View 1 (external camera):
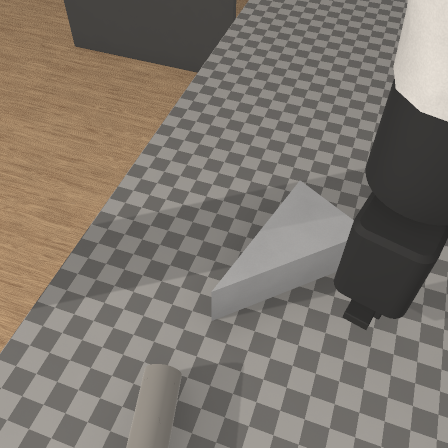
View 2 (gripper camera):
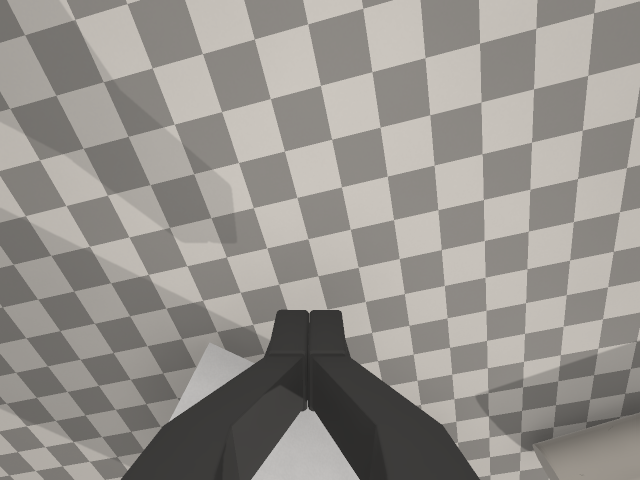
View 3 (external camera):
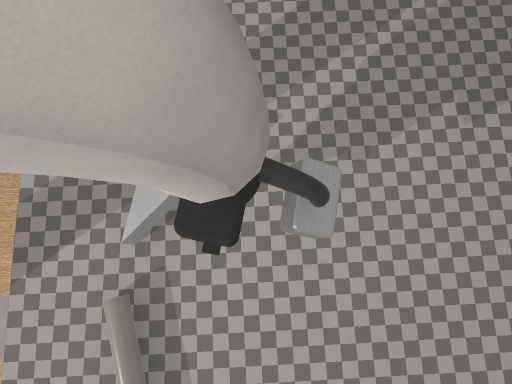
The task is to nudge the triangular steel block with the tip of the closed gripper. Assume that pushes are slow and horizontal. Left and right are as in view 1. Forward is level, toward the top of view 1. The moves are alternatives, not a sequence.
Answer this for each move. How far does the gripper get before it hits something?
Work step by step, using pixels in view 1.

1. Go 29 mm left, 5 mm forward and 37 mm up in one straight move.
Path of the gripper's tip: (369, 301) to (335, 262)
Height above the table: 21 mm to 58 mm
Nothing is in the way.
Answer: All the way

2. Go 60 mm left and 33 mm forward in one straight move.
Path of the gripper's tip: (369, 301) to (275, 260)
Height above the table: 21 mm to 21 mm
After 34 mm, a finger hits the triangular steel block at (317, 251).
Answer: About 34 mm

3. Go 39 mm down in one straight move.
Path of the gripper's tip: (369, 301) to (356, 329)
Height above the table: 21 mm to -17 mm
After 22 mm, a finger hits the table at (374, 325).
Answer: About 22 mm
